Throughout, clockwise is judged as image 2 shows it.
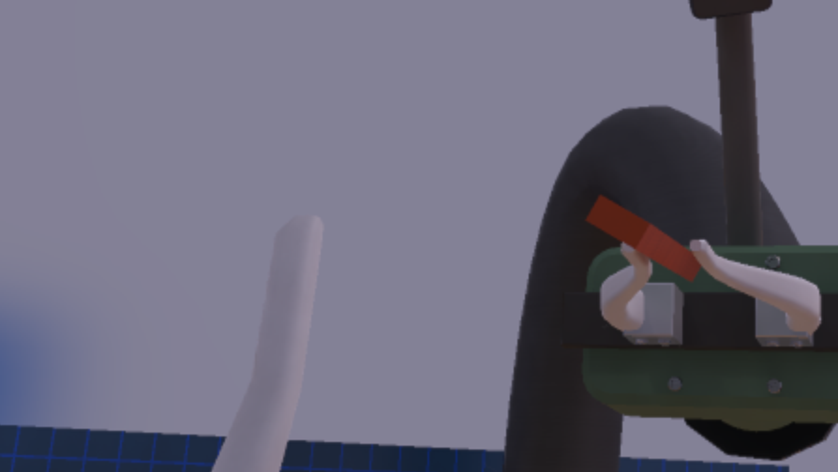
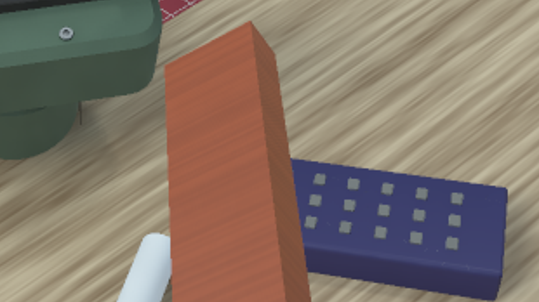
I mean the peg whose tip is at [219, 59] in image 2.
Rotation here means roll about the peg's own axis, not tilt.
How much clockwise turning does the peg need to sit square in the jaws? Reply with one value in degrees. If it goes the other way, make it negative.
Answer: 30.1
